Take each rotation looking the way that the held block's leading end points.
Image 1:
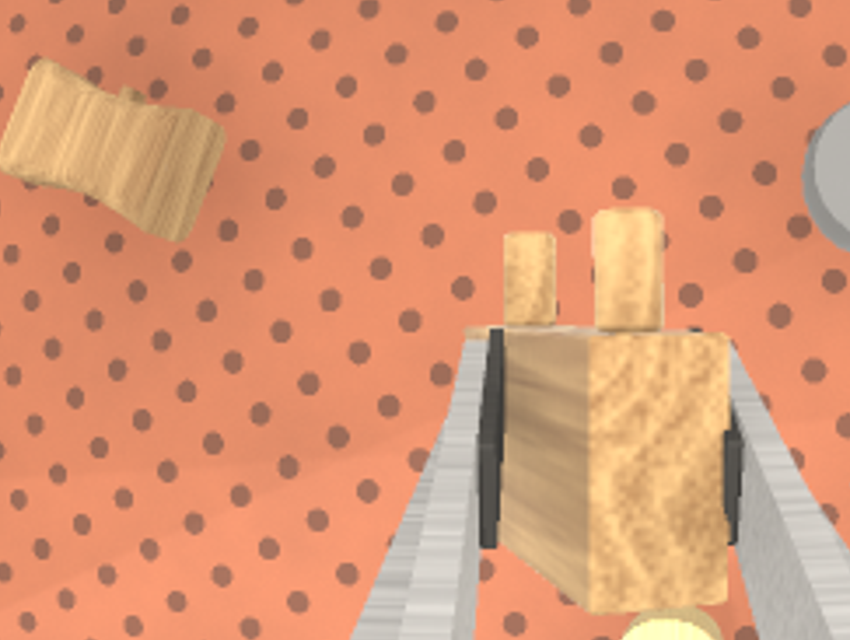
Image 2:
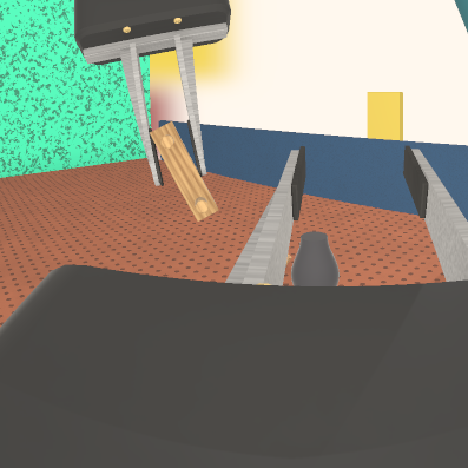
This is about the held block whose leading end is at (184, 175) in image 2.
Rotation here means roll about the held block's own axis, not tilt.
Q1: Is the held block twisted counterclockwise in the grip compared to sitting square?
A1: No

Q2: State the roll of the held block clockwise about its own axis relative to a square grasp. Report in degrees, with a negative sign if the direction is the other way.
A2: 15
